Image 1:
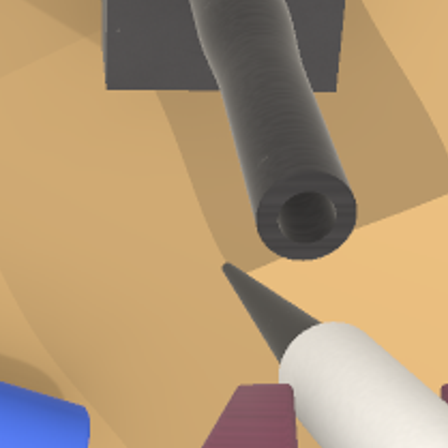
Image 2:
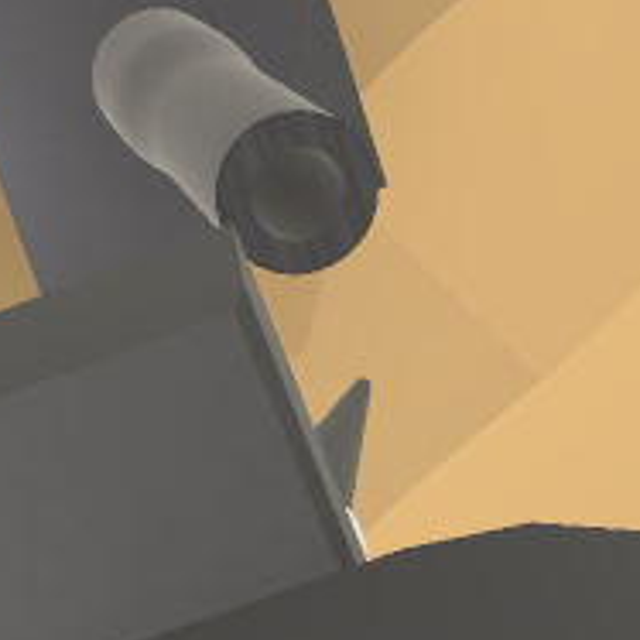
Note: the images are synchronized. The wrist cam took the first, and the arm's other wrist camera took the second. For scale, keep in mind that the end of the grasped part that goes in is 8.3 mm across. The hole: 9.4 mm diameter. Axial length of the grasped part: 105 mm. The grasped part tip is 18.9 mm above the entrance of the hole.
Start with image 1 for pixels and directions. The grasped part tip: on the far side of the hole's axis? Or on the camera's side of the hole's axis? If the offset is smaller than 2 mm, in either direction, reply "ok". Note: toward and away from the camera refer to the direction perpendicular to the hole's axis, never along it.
camera's side

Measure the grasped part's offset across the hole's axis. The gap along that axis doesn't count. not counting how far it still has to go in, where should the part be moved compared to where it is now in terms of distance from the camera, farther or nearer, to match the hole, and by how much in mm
farther, 6.6 mm

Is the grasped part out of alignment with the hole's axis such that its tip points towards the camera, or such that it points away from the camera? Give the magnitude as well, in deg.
away, 15 deg

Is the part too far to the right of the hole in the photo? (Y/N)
N

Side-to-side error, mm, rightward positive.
-13.6 mm

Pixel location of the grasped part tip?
(227, 268)

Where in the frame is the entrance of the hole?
(307, 217)

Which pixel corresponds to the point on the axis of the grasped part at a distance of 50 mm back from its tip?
(327, 371)

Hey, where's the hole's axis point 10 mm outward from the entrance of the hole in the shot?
(317, 249)

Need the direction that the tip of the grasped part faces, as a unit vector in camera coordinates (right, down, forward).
[-0.26, -0.27, 0.93]

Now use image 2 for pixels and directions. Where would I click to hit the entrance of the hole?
(298, 193)

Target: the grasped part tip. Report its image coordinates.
(362, 386)

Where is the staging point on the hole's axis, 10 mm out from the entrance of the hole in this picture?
(317, 210)

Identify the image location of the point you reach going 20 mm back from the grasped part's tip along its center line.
(336, 443)

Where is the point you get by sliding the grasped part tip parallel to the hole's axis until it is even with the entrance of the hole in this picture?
(322, 341)

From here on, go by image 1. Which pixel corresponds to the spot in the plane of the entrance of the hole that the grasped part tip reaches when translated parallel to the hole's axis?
(213, 205)
